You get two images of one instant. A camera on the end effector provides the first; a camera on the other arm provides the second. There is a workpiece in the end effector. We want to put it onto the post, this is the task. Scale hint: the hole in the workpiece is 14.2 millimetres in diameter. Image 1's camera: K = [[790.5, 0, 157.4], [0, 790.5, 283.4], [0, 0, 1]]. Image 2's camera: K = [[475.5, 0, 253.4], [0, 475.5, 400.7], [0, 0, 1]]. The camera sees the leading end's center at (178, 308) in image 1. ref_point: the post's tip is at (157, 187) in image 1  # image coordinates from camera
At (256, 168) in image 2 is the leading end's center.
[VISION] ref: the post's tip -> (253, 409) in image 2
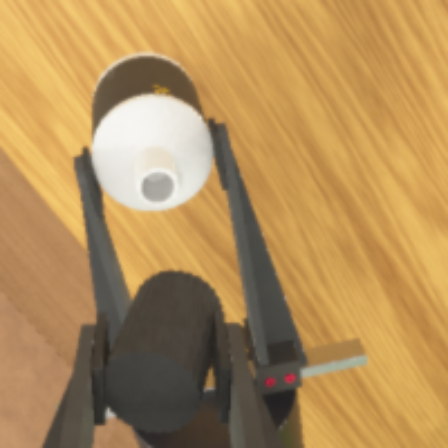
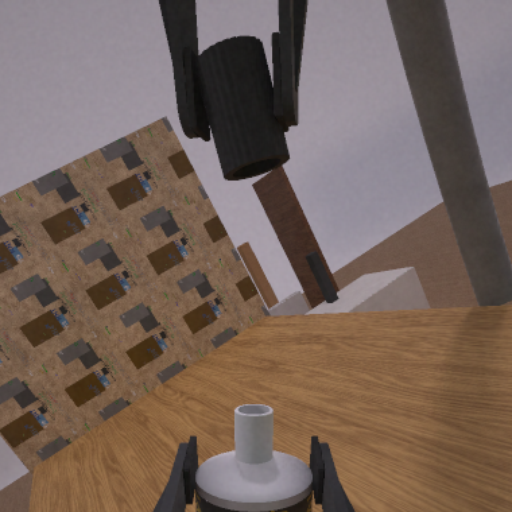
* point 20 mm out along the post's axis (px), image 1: (162, 219)
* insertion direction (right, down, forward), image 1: [-0.07, -0.54, 0.84]
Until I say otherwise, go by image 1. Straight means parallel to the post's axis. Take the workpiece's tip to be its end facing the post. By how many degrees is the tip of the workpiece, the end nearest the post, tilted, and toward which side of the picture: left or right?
15.8° to the right
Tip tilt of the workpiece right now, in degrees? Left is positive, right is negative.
-15.8°
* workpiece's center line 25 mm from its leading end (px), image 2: (232, 72)
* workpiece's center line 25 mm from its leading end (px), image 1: (153, 380)
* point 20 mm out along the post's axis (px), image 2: (253, 347)
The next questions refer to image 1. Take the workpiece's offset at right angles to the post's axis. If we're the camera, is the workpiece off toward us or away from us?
toward us
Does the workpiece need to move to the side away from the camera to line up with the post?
Yes
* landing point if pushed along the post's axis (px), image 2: (256, 404)
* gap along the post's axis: 70.7 mm
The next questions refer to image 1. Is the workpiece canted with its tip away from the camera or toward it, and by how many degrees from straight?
Tip away from the camera, 2.7°
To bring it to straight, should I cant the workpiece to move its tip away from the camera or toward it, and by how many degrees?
Tip toward the camera, 2.7°
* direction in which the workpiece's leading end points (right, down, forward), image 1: [0.21, -0.52, 0.83]
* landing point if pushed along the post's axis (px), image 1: (156, 171)
